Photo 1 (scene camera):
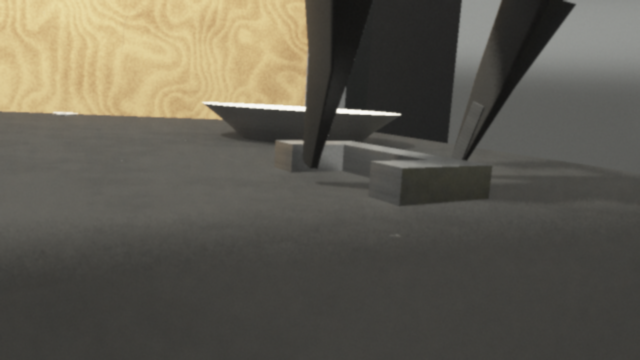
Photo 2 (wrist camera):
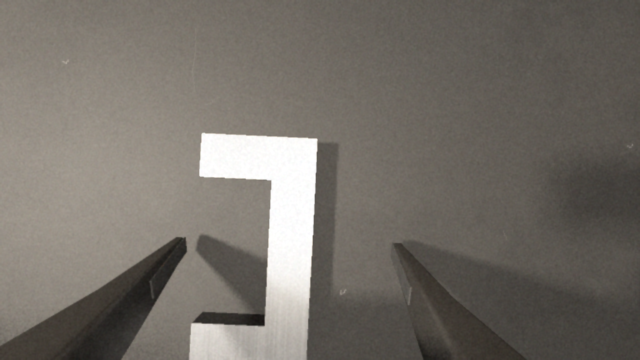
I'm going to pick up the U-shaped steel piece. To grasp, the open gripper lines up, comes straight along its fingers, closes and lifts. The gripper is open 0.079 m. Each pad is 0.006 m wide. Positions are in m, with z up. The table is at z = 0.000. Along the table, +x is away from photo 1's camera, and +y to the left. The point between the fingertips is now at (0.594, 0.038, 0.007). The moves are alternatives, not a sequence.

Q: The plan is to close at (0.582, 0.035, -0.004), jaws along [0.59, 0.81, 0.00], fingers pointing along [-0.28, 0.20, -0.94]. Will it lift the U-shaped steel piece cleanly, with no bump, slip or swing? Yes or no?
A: No

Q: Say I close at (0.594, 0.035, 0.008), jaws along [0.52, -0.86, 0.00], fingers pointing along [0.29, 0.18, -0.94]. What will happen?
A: It's held firmly, and lifts cleanly.

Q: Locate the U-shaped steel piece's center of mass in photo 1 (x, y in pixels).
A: (379, 166)
